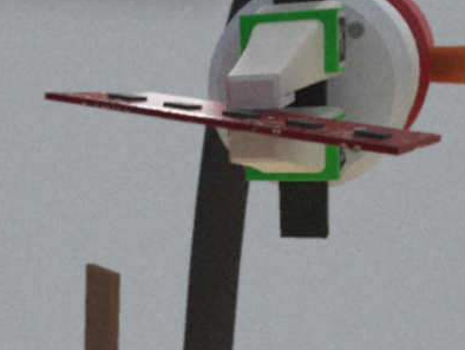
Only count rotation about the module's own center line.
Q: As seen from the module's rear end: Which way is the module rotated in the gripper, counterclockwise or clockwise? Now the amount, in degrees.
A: counterclockwise, 9°
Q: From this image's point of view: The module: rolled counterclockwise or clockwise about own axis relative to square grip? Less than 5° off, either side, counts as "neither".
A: clockwise
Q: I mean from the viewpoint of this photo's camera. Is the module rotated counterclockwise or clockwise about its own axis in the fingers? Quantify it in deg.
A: clockwise, 9°
